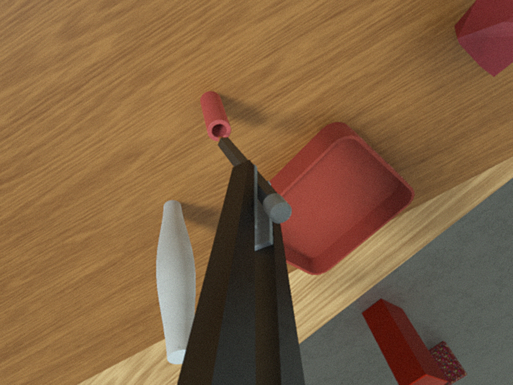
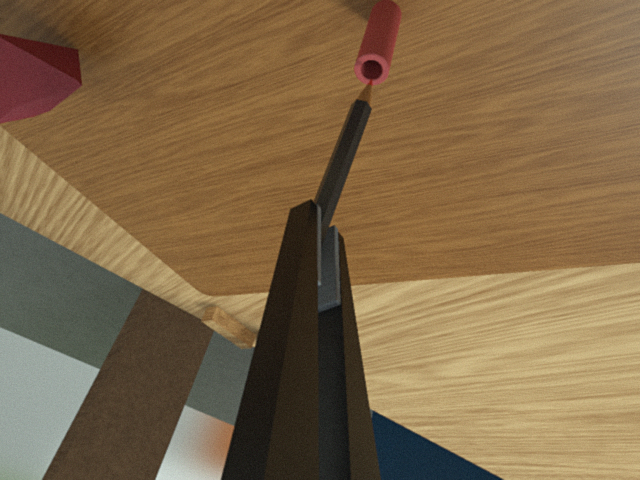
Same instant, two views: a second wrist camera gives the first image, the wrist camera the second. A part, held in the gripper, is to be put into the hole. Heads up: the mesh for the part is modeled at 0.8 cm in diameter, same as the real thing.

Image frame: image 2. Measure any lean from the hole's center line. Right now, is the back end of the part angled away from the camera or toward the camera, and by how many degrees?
Away from the camera, 12 degrees

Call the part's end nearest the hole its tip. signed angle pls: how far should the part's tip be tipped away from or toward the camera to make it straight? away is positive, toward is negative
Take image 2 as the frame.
+12°

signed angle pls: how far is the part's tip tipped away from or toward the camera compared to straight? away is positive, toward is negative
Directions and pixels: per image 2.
-12°

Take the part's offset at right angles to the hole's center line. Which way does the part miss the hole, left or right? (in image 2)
right

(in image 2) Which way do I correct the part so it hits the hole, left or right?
left

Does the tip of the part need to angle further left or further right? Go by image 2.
Further left
